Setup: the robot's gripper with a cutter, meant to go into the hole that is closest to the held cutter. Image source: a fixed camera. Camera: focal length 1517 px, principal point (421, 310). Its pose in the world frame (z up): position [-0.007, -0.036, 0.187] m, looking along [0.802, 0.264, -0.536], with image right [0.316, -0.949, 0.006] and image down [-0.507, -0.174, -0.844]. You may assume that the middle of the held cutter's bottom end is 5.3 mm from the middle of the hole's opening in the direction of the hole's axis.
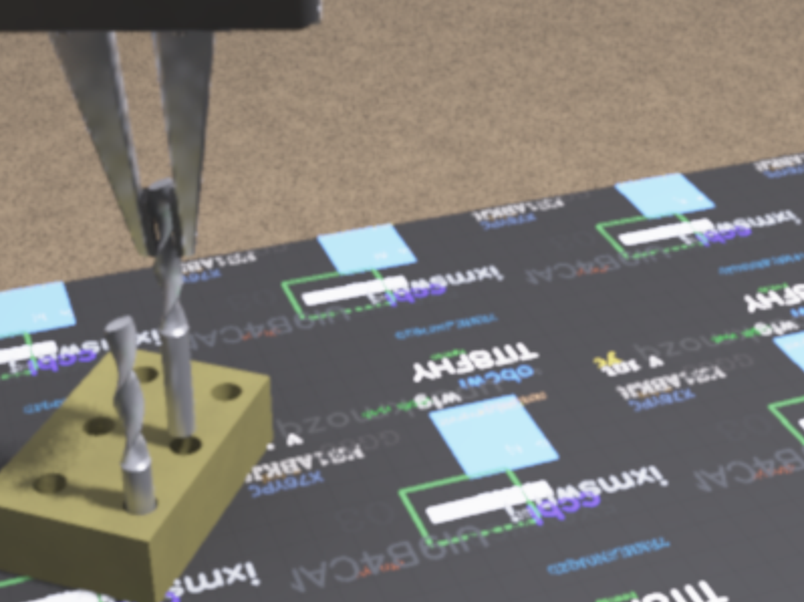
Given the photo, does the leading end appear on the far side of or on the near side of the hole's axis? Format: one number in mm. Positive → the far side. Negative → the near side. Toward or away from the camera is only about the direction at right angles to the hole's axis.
2
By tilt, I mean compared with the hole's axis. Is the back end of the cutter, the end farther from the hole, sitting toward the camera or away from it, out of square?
Away from it
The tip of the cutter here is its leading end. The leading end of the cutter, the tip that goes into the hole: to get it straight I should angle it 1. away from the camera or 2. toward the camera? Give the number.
1
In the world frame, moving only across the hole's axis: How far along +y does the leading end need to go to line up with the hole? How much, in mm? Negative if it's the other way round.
-2
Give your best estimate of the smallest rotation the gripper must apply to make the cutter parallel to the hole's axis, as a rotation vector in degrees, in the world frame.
[1, -2, 0]
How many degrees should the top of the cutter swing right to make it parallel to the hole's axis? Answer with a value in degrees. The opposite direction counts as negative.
0
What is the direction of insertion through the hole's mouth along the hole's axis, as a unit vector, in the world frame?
[0.00, 0.00, -1.00]
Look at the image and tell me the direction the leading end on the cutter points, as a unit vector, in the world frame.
[-0.04, -0.01, -1.00]
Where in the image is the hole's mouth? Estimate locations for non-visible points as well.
(185, 445)
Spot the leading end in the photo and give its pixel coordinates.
(182, 431)
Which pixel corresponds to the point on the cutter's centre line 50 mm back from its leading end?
(172, 318)
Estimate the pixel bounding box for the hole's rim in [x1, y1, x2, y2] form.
[168, 435, 202, 455]
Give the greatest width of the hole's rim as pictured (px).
34 px
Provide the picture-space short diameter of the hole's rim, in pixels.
20 px
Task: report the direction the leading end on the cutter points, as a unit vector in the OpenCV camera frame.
[-0.01, 0.87, 0.50]
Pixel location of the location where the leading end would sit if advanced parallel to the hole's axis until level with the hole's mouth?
(183, 442)
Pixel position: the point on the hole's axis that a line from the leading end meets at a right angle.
(184, 434)
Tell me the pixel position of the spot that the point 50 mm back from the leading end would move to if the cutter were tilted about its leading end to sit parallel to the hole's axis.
(171, 321)
